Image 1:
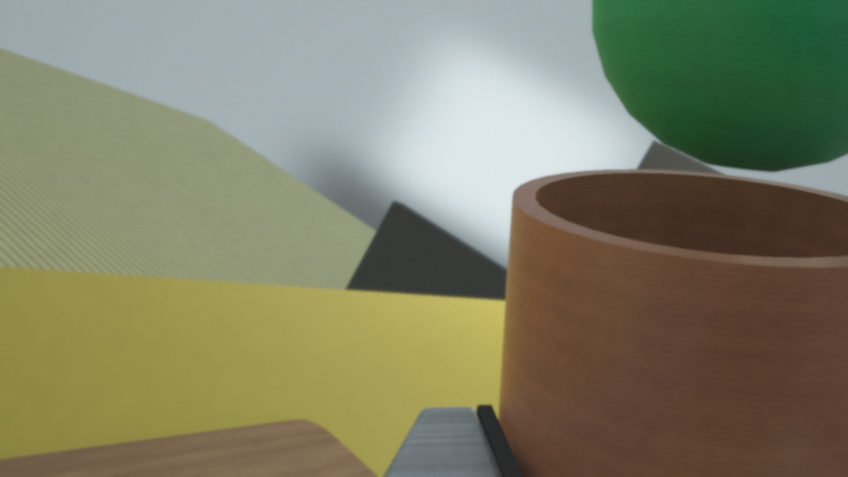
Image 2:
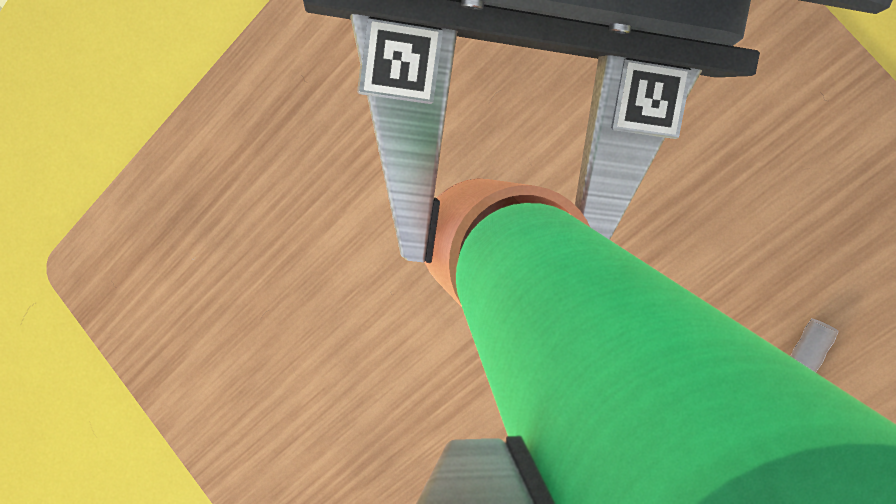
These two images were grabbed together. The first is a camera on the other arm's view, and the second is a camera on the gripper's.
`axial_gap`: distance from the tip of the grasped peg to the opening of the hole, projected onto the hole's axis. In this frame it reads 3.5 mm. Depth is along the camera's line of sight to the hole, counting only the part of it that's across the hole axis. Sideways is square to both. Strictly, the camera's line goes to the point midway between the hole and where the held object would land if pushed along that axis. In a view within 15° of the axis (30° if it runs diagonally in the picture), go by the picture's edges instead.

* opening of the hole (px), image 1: (704,206)
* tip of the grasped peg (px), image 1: (739,167)
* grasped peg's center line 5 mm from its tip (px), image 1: (750,108)
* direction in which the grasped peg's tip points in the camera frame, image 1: [-0.10, 0.98, 0.19]
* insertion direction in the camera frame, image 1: [-0.03, 0.96, 0.28]
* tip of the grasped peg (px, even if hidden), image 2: (517,261)
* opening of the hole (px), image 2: (524,261)
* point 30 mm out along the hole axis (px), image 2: (568,284)
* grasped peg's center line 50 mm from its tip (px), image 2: (573,331)
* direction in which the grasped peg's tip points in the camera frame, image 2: [-0.07, -0.19, 0.98]
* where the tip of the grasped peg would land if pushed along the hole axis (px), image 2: (513,259)
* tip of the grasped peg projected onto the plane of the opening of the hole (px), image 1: (734,207)
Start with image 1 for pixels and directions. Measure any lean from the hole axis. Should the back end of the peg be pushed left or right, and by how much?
Left, 2°
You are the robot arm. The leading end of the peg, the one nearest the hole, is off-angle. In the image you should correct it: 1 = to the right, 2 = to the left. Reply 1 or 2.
1
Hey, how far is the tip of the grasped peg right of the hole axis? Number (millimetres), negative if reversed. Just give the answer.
2.4
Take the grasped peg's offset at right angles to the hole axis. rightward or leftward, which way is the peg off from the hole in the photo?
rightward
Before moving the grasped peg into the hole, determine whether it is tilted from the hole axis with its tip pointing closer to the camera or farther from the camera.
closer
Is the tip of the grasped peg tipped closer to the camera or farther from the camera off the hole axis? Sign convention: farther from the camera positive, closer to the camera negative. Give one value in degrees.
-6
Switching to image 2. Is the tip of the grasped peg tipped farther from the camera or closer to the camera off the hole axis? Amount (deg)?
farther, 3°
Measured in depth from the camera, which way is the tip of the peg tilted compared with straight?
Away from the camera
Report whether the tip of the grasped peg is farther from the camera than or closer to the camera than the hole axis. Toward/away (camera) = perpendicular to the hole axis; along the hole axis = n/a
closer
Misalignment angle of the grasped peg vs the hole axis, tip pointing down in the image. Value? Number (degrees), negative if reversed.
-6
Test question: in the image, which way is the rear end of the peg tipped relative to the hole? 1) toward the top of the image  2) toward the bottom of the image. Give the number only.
2
